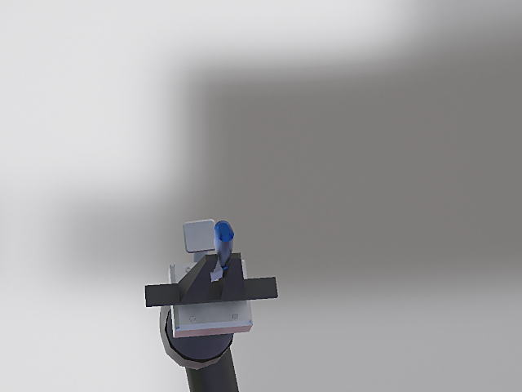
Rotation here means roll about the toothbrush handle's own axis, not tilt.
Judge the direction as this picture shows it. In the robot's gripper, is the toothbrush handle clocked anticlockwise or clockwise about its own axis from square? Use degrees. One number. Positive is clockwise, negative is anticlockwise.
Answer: -20
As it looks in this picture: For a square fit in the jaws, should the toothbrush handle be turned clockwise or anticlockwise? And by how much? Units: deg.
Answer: Clockwise, 20°
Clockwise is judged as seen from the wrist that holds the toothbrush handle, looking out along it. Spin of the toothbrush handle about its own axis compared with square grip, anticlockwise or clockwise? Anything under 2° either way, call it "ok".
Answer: Clockwise
